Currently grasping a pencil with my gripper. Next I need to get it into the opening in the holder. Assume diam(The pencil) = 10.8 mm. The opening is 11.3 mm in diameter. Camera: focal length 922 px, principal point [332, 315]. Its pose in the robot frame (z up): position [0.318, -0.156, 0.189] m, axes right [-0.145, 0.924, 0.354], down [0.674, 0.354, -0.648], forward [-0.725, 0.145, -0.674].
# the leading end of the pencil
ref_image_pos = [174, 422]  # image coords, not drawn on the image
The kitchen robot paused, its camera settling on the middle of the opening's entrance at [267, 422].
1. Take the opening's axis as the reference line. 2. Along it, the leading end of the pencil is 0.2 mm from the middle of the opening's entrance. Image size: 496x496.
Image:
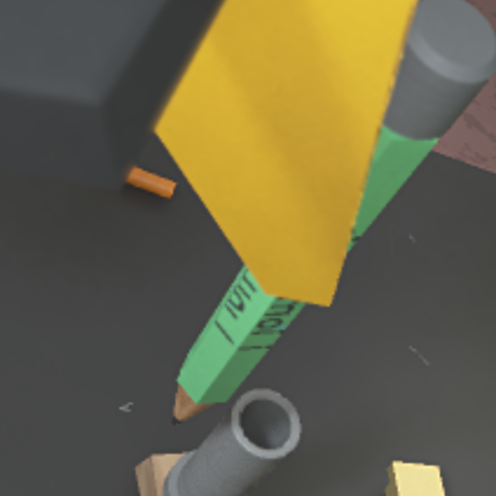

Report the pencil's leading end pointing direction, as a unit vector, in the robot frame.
[-0.26, -0.08, -0.96]
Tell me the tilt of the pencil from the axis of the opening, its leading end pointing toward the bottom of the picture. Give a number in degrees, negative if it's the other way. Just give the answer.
-4
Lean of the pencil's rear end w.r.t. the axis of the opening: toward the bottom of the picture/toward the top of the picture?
down
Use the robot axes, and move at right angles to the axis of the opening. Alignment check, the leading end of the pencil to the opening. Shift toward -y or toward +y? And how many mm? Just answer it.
18 mm +y
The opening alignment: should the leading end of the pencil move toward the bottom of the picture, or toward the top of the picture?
up
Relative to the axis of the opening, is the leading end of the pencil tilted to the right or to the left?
right
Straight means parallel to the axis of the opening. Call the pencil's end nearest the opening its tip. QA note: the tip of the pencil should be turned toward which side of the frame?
Left
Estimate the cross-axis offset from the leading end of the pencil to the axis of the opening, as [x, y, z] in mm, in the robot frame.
[-8.3, 18.0, -0.2]
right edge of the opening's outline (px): [292, 427]
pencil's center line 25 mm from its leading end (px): [208, 375]
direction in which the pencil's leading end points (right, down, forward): [-0.38, 0.42, 0.82]
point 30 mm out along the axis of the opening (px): [325, 358]
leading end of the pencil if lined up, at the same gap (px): [267, 422]
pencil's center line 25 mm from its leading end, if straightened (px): [213, 367]
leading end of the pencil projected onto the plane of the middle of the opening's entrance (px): [174, 423]
